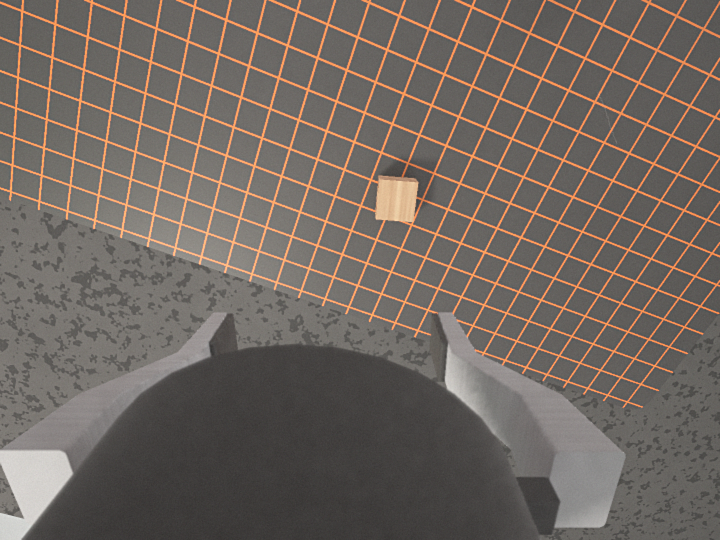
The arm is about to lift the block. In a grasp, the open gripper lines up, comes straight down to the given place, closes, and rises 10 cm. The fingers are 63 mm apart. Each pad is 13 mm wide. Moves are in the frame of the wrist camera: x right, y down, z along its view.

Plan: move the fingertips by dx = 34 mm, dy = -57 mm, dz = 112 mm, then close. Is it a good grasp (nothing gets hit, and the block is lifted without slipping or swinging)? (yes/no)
yes

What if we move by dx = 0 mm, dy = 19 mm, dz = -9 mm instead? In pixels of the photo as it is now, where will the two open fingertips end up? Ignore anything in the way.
(227, 397) and (435, 397)

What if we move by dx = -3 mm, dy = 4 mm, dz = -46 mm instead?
(156, 382) and (453, 382)

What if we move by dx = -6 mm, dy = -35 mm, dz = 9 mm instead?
(225, 225) and (407, 225)

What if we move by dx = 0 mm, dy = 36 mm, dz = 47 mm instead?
(268, 396) and (412, 397)

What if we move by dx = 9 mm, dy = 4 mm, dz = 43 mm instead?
(287, 326) and (434, 326)

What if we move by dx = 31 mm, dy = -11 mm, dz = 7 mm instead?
(334, 295) and (518, 295)
